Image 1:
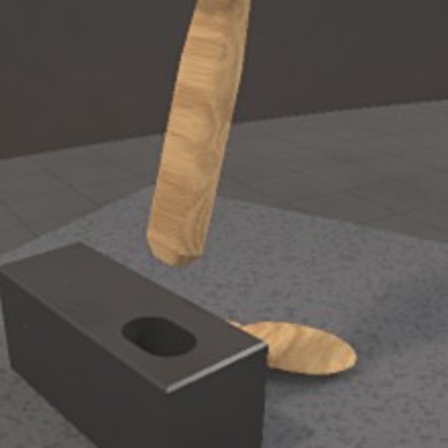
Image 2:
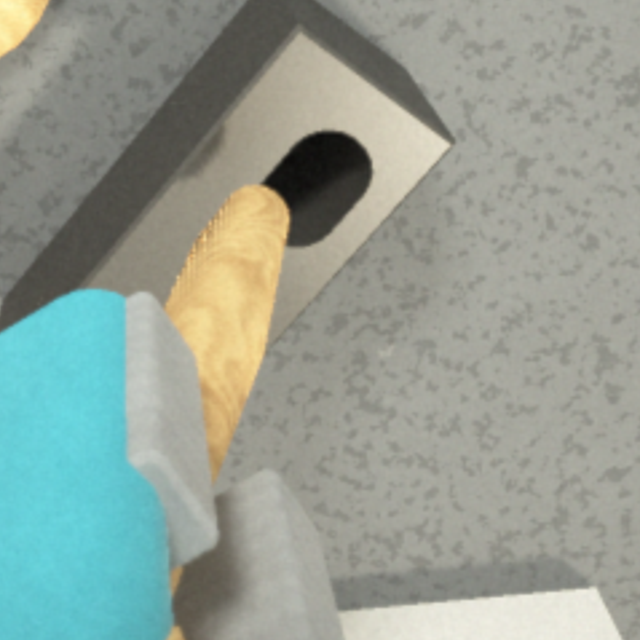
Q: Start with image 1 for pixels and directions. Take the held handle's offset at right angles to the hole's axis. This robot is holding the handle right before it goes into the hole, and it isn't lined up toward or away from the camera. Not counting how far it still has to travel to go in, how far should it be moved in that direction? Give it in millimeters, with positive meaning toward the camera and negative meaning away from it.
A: +11.3 mm

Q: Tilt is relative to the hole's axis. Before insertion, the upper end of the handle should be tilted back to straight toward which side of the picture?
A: Left

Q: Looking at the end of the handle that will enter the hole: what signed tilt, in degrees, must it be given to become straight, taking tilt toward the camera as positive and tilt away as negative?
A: -7.1°

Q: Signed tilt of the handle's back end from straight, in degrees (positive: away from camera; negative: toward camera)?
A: +7.1°

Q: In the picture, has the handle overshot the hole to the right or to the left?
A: It has overshot to the right.
